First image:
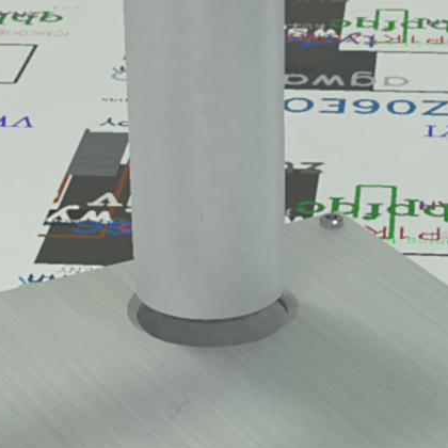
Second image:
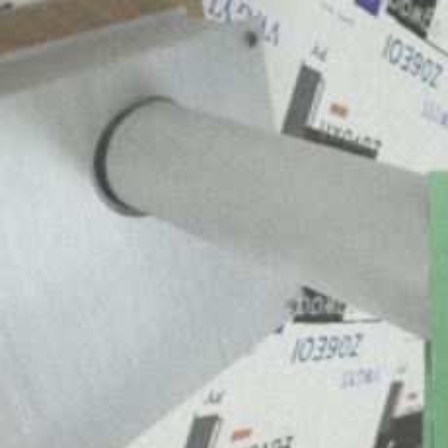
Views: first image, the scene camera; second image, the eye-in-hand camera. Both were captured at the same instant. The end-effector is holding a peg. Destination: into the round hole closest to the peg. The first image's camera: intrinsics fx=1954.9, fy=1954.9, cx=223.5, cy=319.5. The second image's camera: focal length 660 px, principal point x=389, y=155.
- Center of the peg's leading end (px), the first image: x=210, y=293
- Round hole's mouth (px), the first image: x=212, y=306
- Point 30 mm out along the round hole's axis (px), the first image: x=209, y=167
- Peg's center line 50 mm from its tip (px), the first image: x=204, y=54
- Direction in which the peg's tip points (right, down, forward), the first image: [0.02, 0.89, 0.46]
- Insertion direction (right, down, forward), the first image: [0.02, 0.89, 0.46]
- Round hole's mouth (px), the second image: x=149, y=157
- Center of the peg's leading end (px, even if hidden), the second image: x=153, y=154
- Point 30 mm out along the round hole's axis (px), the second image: x=220, y=184
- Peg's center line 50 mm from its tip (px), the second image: x=284, y=202
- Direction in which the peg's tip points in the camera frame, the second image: [-0.80, -0.22, 0.56]
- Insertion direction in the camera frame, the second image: [-0.80, -0.22, 0.56]
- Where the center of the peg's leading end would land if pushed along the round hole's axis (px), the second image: x=148, y=152
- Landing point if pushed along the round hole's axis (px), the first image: x=210, y=304
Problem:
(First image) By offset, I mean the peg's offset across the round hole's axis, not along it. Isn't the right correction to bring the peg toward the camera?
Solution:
Yes
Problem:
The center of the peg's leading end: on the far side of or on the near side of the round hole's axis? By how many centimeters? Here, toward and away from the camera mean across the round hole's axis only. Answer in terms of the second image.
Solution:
Near side, 0.07 cm
